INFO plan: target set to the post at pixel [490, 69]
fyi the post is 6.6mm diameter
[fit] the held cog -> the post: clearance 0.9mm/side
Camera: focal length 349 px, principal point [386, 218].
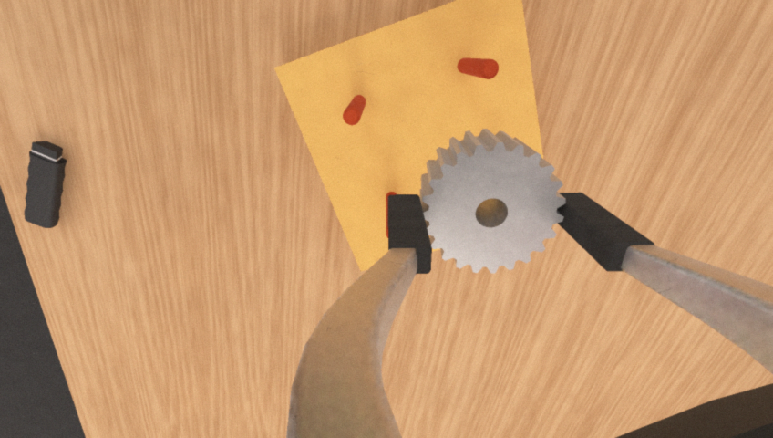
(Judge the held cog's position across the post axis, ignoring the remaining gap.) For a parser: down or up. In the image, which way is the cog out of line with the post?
down
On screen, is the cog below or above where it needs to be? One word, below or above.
below
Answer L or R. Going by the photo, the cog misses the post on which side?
L
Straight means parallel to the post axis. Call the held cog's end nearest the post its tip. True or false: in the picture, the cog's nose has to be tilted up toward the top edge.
True
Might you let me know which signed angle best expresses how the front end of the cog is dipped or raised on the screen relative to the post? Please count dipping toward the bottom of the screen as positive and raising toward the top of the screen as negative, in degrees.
+1.5°
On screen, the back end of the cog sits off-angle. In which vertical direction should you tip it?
Down
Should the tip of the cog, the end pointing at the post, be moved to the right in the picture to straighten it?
No
